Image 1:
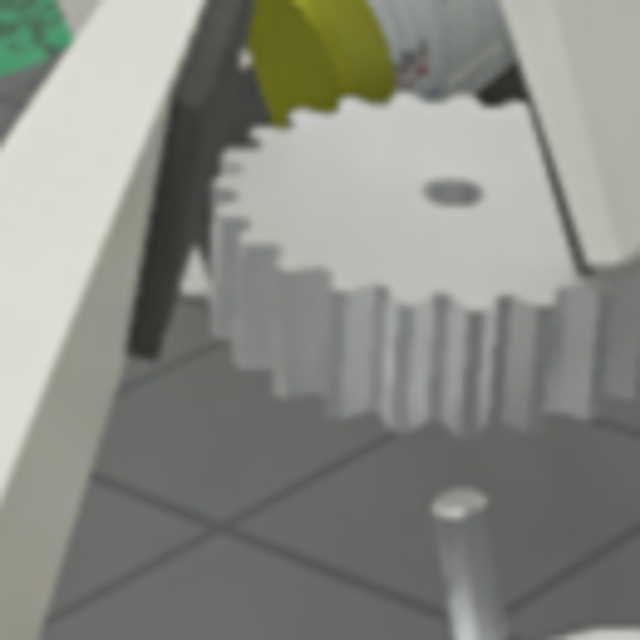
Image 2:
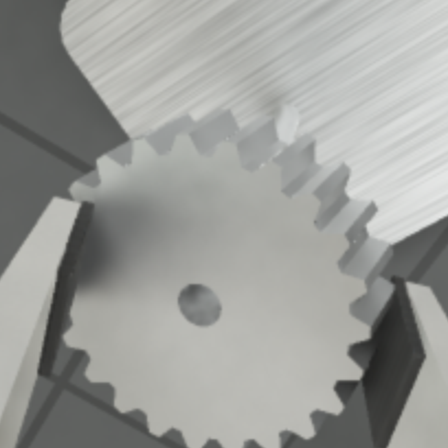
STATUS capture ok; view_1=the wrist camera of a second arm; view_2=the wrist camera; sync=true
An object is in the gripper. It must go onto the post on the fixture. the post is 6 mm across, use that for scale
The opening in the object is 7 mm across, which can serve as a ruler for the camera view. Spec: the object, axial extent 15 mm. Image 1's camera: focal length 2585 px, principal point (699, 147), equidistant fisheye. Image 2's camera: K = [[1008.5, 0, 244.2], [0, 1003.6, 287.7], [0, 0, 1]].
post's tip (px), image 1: (457, 499)
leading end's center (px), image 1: (444, 313)
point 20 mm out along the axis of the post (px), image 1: (431, 337)
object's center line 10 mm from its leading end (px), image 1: (450, 233)
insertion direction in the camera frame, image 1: [0.11, 0.93, 0.34]
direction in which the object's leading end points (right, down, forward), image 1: [-0.10, 0.90, 0.42]
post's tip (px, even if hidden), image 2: (256, 191)
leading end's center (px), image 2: (237, 268)
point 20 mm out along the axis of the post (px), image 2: (238, 237)
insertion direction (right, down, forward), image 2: [0.15, -0.45, 0.88]
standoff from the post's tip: 20 mm
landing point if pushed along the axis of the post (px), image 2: (255, 218)
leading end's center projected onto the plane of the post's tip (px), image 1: (471, 478)

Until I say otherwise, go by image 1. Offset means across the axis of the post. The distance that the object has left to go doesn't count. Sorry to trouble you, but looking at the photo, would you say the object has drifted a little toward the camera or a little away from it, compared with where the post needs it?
away

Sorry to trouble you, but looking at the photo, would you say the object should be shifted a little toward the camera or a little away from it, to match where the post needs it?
toward

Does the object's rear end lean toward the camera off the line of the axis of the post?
yes

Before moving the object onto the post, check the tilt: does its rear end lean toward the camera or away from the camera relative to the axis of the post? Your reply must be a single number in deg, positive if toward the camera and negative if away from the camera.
7

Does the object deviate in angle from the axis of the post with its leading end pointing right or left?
left

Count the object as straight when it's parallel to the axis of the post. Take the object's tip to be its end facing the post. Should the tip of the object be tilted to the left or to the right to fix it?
The tip should be tilted to the right.
